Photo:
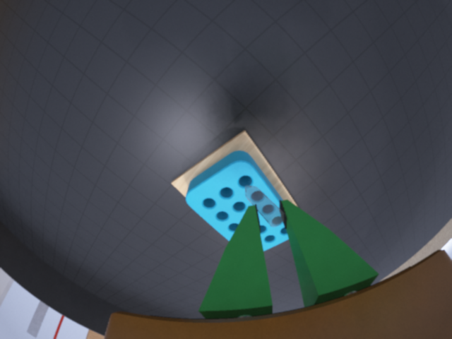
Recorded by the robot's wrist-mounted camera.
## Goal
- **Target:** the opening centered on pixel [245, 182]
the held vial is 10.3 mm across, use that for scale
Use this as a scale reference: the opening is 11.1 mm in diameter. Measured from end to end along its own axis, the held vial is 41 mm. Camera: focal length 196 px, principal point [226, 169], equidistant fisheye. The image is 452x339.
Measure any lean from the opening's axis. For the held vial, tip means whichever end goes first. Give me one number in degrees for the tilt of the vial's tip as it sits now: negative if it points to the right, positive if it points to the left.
+20.8°
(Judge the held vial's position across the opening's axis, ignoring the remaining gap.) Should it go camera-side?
No.
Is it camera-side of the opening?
Yes.
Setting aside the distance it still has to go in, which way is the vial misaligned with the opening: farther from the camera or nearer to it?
Nearer
